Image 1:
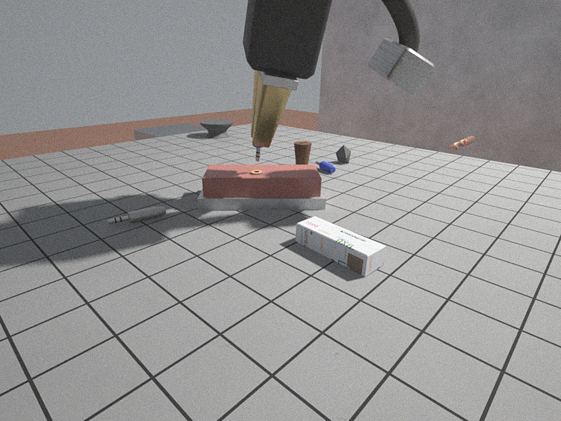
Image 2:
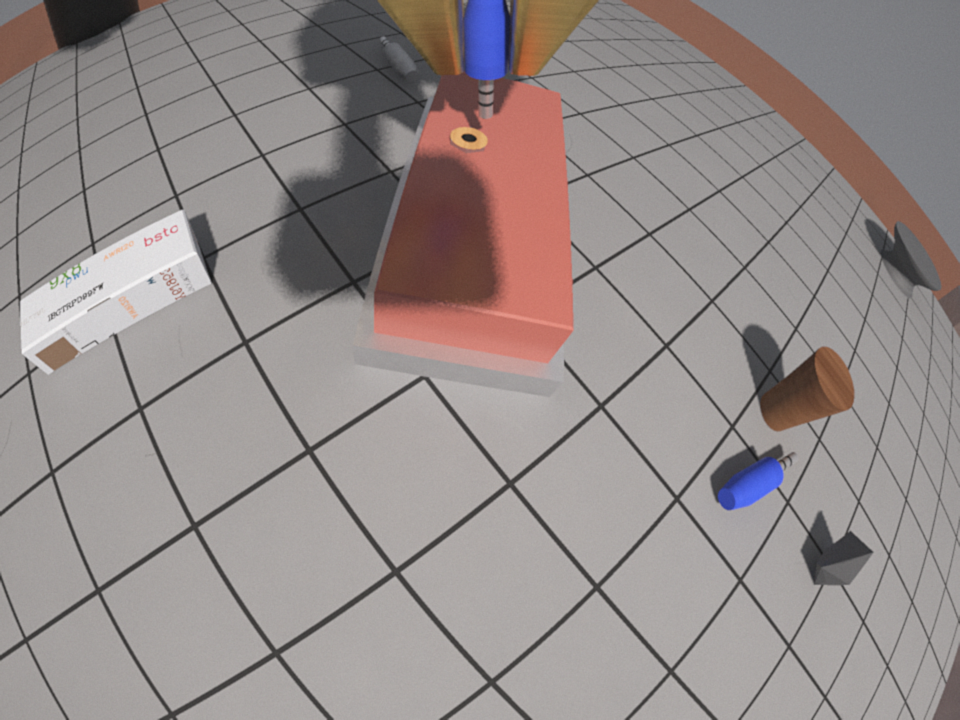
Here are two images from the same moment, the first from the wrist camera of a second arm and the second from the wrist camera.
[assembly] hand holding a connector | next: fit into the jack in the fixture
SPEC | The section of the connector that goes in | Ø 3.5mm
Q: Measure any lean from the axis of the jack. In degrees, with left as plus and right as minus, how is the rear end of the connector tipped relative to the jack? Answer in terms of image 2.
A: +11.2°
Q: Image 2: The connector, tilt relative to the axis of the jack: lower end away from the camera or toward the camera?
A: away
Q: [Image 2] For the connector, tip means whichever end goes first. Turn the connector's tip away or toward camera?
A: toward
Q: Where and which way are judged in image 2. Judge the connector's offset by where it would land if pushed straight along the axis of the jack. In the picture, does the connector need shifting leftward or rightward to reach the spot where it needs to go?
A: It needs shifting leftward.
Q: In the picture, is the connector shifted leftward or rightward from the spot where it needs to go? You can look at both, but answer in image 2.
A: It's shifted rightward.
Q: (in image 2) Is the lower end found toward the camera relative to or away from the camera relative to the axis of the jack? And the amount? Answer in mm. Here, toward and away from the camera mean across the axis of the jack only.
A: toward, 0.7 mm
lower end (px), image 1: (257, 161)
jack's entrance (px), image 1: (256, 171)
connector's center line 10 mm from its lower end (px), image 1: (258, 149)
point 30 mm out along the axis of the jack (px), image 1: (256, 135)
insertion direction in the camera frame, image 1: [-0.01, 0.92, 0.39]
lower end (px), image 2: (485, 116)
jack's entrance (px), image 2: (469, 138)
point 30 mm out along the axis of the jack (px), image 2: (495, 36)
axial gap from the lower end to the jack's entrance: 8.3 mm
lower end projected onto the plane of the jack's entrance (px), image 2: (478, 141)
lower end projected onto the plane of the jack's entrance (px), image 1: (257, 170)
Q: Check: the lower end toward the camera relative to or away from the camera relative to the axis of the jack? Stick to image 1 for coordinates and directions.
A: away
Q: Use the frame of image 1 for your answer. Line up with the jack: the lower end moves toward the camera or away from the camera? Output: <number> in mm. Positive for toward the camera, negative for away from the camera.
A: 2.7
